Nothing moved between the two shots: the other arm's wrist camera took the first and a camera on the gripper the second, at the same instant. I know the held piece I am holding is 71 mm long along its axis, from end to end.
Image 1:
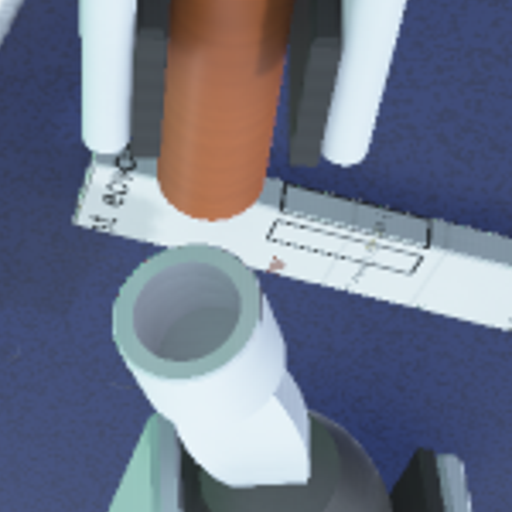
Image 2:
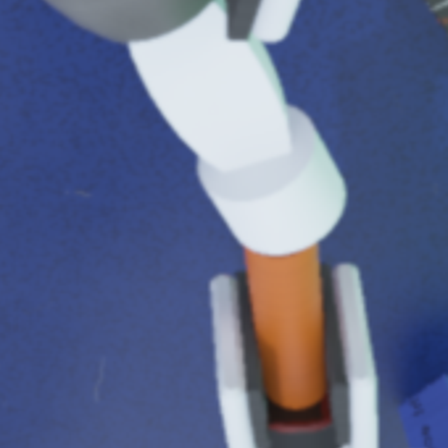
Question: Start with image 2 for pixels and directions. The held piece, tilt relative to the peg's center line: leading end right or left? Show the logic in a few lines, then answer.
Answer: Leading end at [287, 205]
30 mm back along its center line: [192, 45]
If it were straight, that would be at [270, 27]
The difference has a component of 78.9 px left
At about 9.52 px/mm, that's 78.9 / 9.52 = 8.3 mm
Its tail end leans asin(8.3 / 30) = 16° that way, so its leading end points right
Answer: right
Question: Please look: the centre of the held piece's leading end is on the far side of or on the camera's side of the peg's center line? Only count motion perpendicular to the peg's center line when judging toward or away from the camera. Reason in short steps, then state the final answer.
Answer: Image 2: leading end at [287, 205], peg at [278, 229]
Image 1: leading end at [186, 311], peg at [210, 173]
Let g be the gap along the axis, d the offset away from image 2's camera, and s the offset to the right in image 2
s ≈ 1.4 mm
In image 2 it looks 2.7 mm out along the axis: 0.62 g + 0.79 d = 2.7
In image 1 it looks 12.7 mm out along the axis: 0.51 g - 0.85 d + 0.08 s = 12.7
Solving: g = 13.2 mm, d = -6.9 mm
Answer: camera's side
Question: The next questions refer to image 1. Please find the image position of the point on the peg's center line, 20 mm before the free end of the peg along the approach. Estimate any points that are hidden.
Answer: [198, 279]
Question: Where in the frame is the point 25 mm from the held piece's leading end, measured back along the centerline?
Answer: [242, 418]
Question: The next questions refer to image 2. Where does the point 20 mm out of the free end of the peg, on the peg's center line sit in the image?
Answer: [267, 127]
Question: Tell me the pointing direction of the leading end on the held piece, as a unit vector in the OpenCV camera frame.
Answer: [0.45, 0.62, 0.64]
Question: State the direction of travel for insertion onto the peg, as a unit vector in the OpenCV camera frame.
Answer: [0.19, 0.68, 0.71]
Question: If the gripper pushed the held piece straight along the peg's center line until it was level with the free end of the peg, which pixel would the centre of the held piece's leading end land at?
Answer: [294, 270]
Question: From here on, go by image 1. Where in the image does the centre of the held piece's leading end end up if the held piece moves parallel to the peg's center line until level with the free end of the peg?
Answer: [193, 242]
